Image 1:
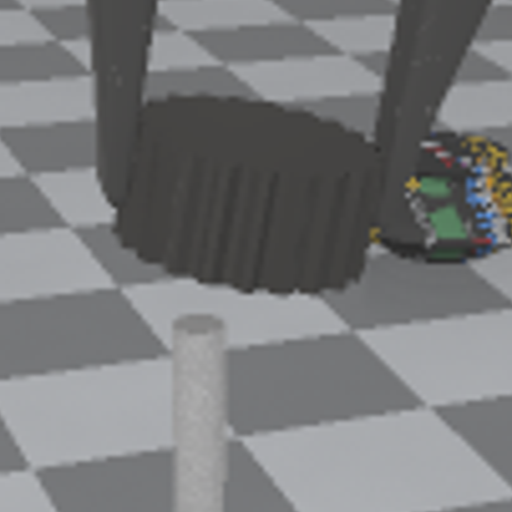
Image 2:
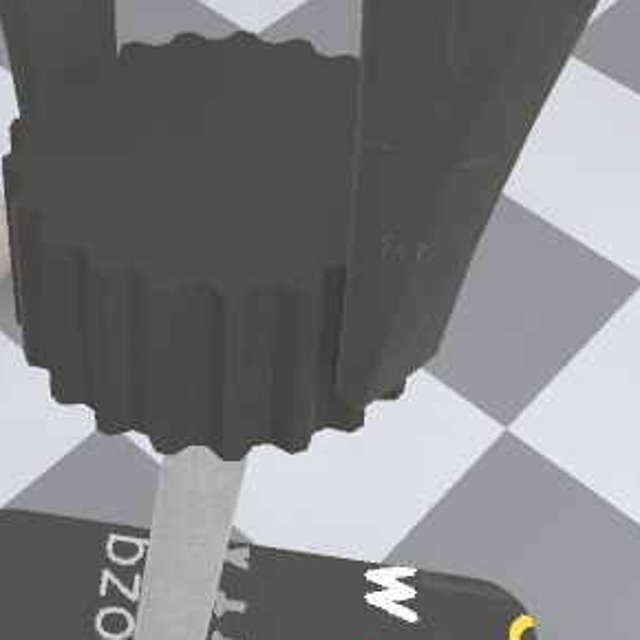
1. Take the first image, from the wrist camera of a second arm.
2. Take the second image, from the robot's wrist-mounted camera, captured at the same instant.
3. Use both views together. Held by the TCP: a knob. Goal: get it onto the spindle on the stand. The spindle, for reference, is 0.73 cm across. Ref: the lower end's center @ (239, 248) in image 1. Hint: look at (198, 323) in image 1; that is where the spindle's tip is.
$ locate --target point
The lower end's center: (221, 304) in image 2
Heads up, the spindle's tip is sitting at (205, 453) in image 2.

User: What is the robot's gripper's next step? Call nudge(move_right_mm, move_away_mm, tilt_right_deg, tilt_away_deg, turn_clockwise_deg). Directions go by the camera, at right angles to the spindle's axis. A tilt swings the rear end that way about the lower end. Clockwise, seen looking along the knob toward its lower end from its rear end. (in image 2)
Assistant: nudge(1.1, -6.2, 7, -6, 0)
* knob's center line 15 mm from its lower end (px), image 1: (258, 143)
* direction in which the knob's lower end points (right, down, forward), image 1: [-0.19, 0.92, 0.33]
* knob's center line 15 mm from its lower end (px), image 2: (223, 162)
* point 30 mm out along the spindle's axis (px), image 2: (252, 217)
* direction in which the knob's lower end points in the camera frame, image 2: [0.02, 0.81, 0.59]
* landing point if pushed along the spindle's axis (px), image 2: (204, 394)
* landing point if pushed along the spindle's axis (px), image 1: (238, 332)
